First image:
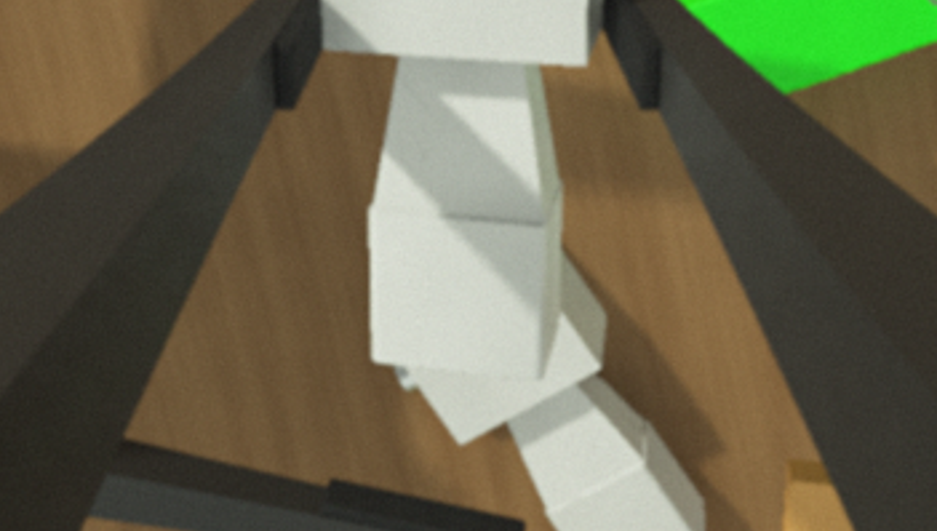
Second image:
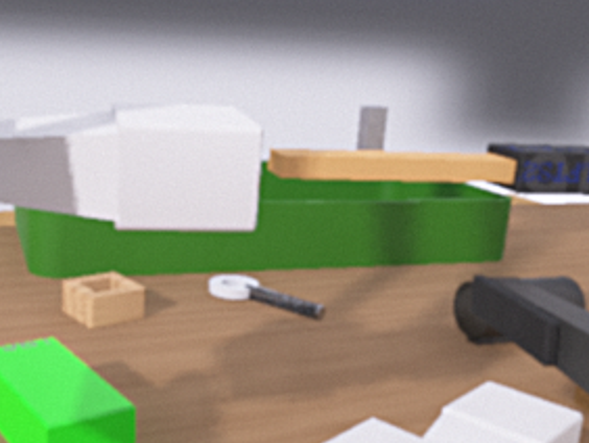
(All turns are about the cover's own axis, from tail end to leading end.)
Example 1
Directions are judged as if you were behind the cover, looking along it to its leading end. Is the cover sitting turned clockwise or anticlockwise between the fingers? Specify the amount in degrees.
clockwise, 12.8°
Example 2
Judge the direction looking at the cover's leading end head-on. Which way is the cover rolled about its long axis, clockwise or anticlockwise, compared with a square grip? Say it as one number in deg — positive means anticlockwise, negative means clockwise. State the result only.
12.8
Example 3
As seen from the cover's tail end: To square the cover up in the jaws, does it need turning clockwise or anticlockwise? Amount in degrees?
anticlockwise, 12.8°
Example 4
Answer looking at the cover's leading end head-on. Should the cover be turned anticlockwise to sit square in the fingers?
no
